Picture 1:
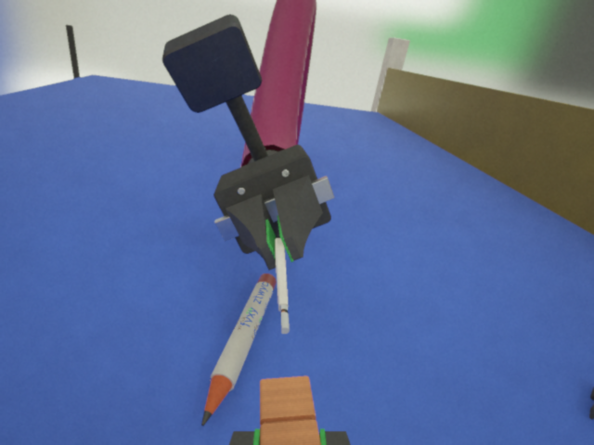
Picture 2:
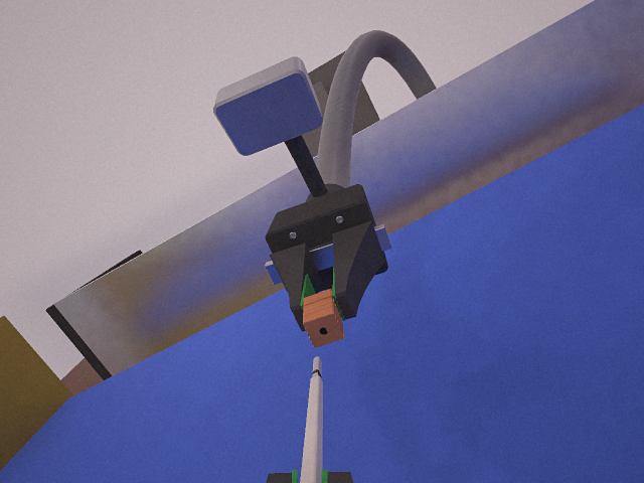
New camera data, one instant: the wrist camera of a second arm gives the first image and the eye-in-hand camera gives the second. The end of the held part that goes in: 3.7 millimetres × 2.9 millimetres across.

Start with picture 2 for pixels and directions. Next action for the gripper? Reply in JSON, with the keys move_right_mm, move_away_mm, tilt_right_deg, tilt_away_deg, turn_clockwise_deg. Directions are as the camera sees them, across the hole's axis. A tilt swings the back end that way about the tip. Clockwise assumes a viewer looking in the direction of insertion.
{"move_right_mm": 3.4, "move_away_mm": 4.2, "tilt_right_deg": 3, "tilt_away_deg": 5, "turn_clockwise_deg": 3}
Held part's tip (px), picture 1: (284, 330)
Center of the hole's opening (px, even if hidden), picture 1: (284, 394)
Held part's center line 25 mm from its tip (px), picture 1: (282, 289)
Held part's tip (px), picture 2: (318, 360)
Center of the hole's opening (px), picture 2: (324, 331)
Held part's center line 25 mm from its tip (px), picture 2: (315, 404)
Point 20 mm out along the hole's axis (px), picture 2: (326, 359)
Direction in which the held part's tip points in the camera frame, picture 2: [0.04, -0.29, 0.95]
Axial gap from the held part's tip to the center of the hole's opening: 25 mm
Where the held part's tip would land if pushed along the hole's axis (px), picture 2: (316, 324)
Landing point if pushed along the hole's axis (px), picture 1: (290, 383)
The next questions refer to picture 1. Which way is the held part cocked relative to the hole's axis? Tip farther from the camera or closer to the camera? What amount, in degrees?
6° farther
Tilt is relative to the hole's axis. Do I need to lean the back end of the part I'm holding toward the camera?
No.
